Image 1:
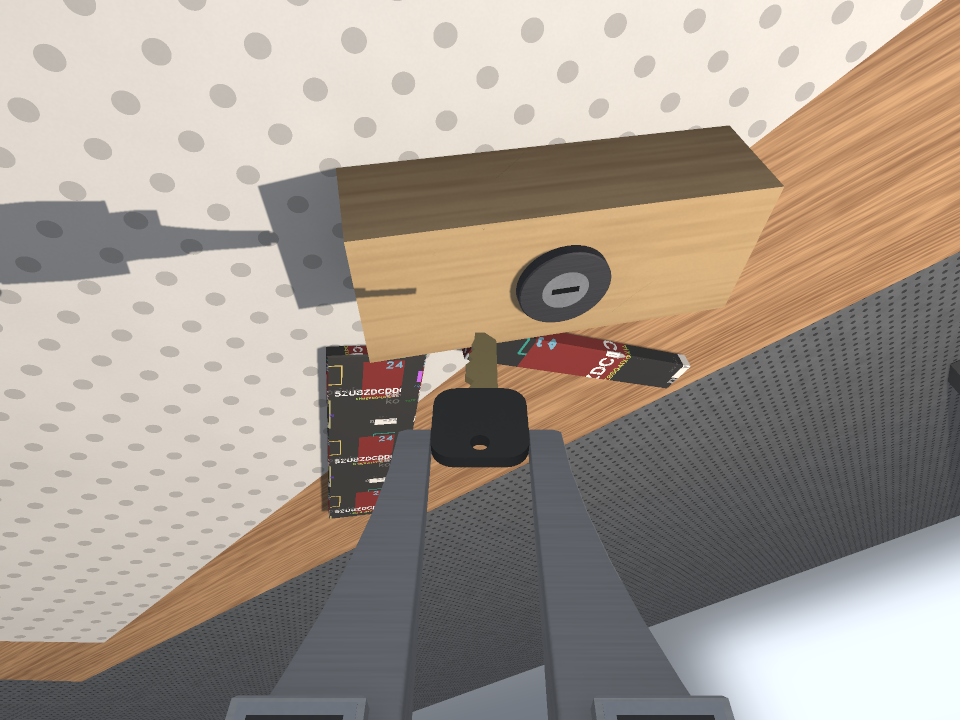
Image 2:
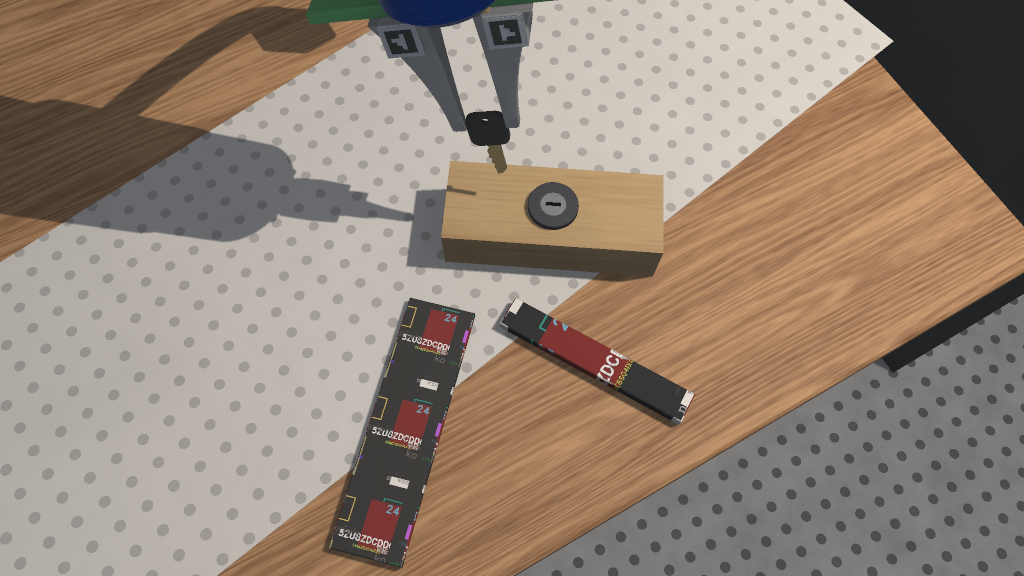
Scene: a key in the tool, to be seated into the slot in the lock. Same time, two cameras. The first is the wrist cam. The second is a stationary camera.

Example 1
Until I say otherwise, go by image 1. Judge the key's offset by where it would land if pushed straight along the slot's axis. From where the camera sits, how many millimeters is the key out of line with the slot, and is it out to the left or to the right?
25.9 mm, to the left
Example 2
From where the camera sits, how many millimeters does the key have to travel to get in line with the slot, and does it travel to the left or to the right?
25.9 mm, to the right
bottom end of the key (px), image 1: (479,335)
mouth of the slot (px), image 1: (565,290)
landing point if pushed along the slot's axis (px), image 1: (465,286)
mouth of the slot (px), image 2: (553,204)
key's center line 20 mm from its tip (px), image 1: (479,389)
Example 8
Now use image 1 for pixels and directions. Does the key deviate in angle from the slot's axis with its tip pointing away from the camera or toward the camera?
away
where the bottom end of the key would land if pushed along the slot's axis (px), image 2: (500,188)
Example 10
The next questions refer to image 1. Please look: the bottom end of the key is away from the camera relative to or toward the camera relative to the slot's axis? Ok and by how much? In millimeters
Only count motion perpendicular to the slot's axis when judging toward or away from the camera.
15.9 mm toward
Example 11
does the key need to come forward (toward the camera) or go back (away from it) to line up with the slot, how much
back, 15.9 mm
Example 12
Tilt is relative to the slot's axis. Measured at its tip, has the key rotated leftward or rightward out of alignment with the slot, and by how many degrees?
Rightward, 8°
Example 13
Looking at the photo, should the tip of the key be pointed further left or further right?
It should be pointed further left.
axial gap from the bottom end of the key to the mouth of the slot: 18.1 mm
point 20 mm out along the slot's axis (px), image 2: (555,186)
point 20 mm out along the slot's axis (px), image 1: (587,342)
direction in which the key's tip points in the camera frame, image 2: [0.18, 0.56, 0.81]
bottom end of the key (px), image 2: (500,171)
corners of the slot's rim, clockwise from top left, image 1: (552,289), (579,285), (578,291), (551,295)
